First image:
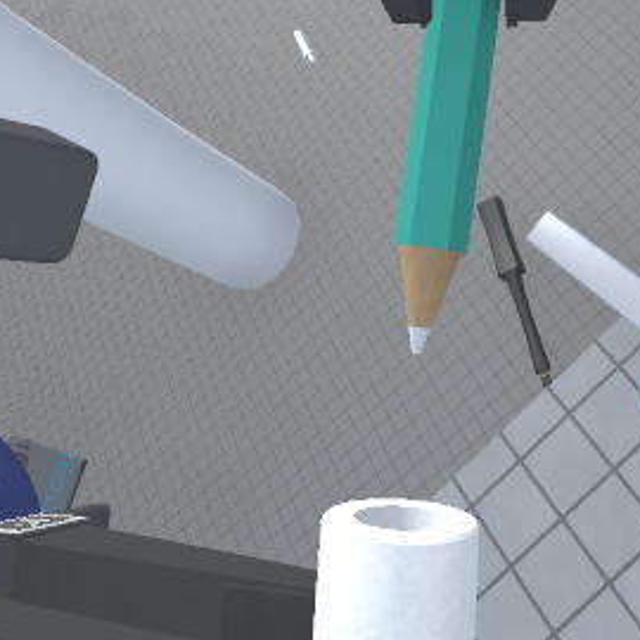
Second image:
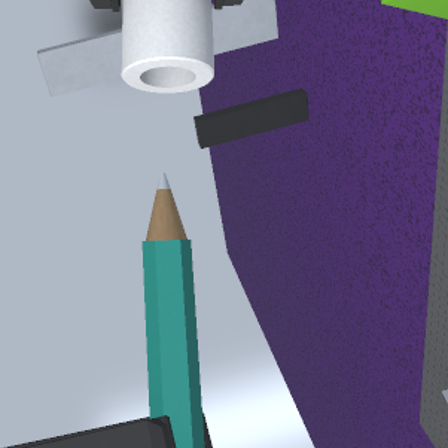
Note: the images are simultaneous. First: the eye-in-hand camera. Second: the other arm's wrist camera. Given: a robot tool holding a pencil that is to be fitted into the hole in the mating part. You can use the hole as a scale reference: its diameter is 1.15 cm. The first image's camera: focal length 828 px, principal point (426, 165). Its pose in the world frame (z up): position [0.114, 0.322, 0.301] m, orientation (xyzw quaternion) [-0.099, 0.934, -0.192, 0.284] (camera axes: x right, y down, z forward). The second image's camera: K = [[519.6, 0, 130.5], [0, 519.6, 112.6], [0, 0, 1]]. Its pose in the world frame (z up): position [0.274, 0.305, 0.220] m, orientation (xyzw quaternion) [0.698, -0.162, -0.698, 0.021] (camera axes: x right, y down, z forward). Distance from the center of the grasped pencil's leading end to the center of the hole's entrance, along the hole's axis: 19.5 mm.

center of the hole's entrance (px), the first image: (401, 517)
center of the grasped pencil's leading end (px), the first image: (415, 353)
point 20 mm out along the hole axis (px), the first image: (411, 348)
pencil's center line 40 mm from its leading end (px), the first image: (459, 42)
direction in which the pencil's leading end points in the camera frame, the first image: [-0.14, 0.98, -0.16]
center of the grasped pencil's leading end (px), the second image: (162, 173)
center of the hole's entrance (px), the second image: (167, 77)
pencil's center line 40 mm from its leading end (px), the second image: (175, 398)
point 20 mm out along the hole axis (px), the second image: (168, 173)
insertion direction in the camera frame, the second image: [0.01, -0.95, 0.31]
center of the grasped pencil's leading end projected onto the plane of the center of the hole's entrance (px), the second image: (162, 80)
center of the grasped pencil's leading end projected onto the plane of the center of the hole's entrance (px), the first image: (406, 521)
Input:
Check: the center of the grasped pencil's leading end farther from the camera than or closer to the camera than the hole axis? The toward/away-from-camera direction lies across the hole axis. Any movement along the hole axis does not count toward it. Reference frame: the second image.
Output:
farther
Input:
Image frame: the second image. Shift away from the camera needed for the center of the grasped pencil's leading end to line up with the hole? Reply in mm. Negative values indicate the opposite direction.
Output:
-1.5
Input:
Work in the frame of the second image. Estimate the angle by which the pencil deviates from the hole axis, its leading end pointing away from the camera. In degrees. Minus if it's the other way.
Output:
-4.0
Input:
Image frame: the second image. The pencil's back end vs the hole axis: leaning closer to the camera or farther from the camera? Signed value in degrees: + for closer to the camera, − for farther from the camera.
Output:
-4.0
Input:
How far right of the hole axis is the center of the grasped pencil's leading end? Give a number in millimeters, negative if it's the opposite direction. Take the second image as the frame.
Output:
-1.2
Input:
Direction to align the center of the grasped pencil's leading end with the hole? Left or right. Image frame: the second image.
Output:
right
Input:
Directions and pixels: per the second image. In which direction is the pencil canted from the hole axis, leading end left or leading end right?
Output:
left
